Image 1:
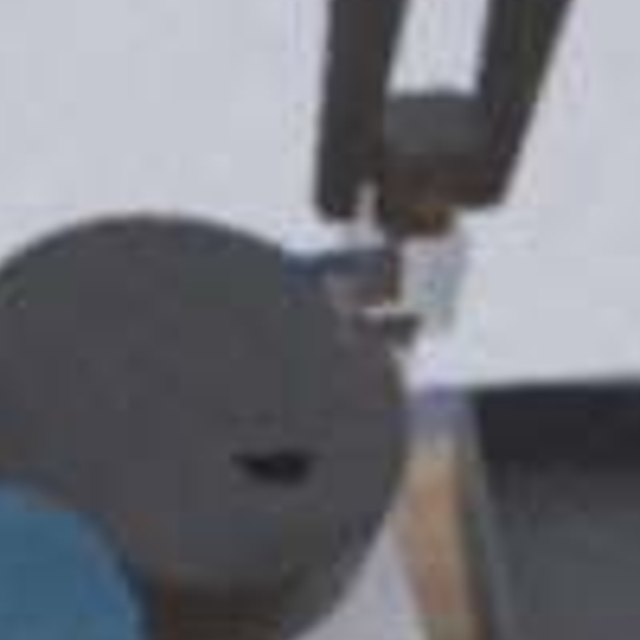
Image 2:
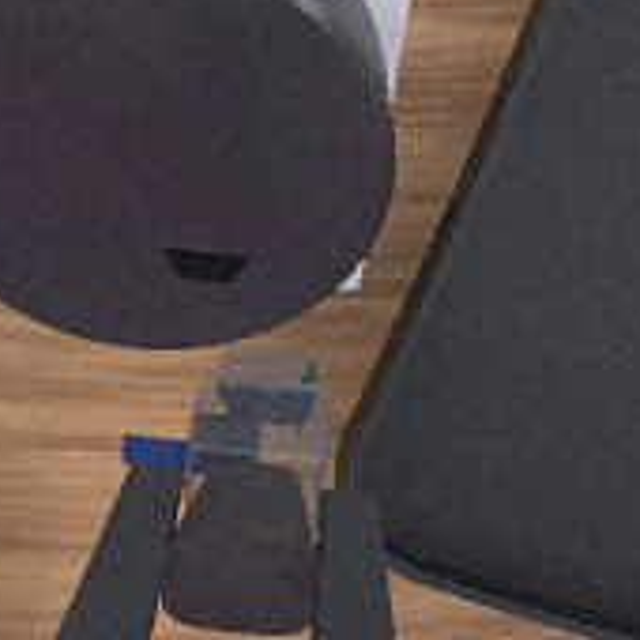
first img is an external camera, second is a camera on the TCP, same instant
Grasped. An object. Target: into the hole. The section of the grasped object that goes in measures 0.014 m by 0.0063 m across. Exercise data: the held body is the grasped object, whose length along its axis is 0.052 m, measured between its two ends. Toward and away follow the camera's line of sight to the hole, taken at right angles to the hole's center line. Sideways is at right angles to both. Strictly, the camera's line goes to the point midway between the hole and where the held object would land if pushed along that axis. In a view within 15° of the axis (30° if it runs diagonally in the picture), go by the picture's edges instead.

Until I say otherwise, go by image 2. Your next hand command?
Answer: Swing the object's back end 3° right and 12° away from the camera, pivoting on its leading end. Twist it 2° clockwise, as seen from its back end. Move the object 11.5 mm left and 0.9 mm toward the camera. Then slide it straight in.
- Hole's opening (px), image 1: (276, 467)
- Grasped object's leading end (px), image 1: (374, 386)
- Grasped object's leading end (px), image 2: (270, 363)
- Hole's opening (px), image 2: (205, 266)
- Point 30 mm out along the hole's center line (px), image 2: (190, 391)
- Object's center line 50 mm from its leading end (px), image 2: (240, 576)
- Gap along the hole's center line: 21.5 mm
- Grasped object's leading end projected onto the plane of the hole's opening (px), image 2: (273, 276)
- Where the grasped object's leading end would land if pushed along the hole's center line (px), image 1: (340, 467)
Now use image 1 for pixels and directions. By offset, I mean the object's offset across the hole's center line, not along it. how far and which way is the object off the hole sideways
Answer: 10.2 mm right
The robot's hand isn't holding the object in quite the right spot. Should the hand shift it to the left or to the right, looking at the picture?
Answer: It should shift it to the left.
